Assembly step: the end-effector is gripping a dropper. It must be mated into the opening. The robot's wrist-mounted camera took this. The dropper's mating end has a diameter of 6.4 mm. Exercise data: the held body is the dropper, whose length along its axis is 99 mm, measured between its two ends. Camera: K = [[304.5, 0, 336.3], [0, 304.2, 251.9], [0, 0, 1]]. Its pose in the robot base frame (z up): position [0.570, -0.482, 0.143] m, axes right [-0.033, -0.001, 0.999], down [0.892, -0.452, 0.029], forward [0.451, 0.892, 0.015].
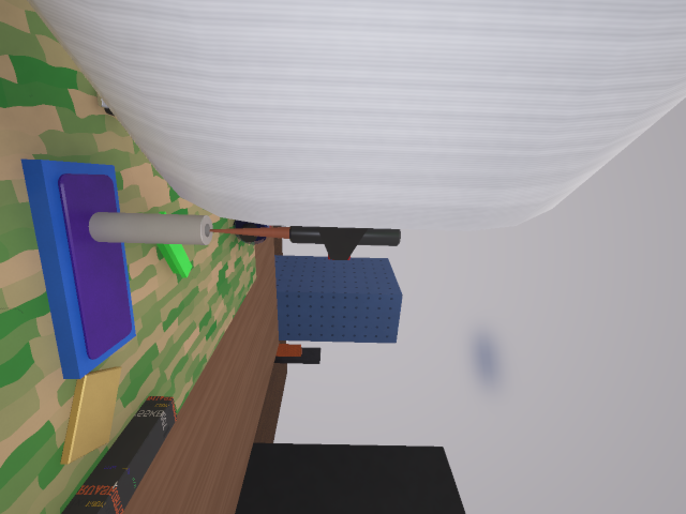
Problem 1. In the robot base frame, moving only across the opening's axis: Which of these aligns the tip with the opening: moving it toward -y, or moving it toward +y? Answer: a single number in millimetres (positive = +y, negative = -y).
-0.1

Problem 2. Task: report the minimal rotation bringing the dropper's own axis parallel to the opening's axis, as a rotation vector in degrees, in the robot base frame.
[0, 0, 0]

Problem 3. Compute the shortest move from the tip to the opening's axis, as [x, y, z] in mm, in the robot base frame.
[-0.2, -0.1, 0.0]

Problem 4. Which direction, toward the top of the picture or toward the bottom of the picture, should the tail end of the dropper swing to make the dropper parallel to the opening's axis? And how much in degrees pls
0 degrees
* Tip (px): (209,230)
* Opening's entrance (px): (207,230)
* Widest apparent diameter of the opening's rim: 14 px
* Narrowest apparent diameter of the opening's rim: 6 px
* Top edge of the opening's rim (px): (207,223)
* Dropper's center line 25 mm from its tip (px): (258,232)
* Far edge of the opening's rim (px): (210,230)
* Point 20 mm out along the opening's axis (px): (246,231)
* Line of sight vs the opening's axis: 68 degrees
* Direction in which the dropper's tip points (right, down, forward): [-1.00, -0.03, -0.02]
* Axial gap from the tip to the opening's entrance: 1.3 mm
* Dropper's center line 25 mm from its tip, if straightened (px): (258,232)
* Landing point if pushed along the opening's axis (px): (207,230)
